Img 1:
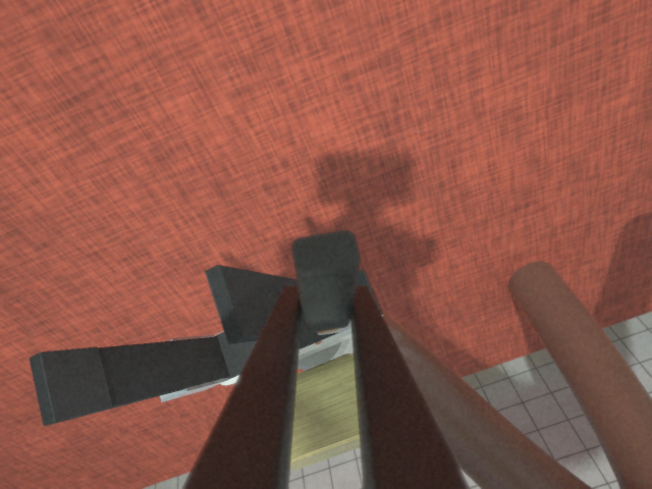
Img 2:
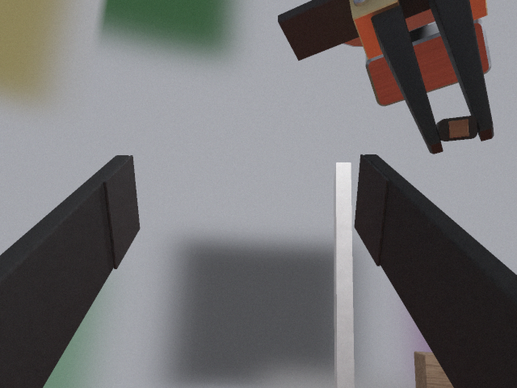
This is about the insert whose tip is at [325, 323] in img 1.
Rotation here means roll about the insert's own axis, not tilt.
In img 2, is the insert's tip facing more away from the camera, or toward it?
Toward
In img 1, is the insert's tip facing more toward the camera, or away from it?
Away
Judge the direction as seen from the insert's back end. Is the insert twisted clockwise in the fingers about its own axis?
No
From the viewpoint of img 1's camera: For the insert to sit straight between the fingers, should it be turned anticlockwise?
No
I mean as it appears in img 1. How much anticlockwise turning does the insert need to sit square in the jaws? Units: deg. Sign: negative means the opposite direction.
-11
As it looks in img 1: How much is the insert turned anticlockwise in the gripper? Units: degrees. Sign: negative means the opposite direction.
11
